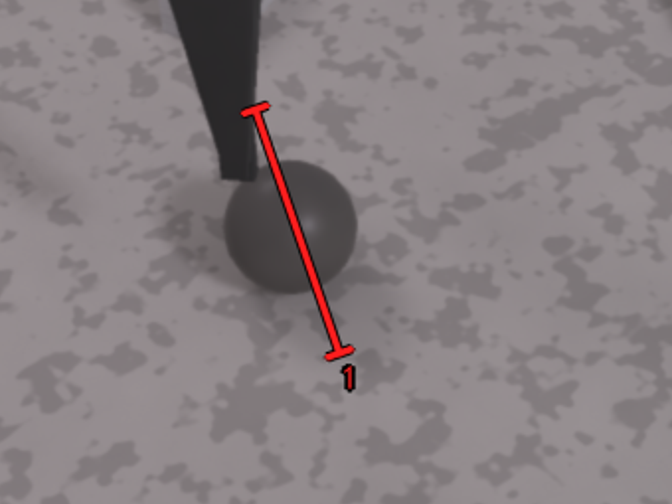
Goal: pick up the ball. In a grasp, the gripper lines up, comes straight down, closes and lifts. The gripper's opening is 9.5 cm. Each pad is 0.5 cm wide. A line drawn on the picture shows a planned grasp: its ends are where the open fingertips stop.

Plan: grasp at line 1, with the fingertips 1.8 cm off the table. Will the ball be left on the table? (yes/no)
no
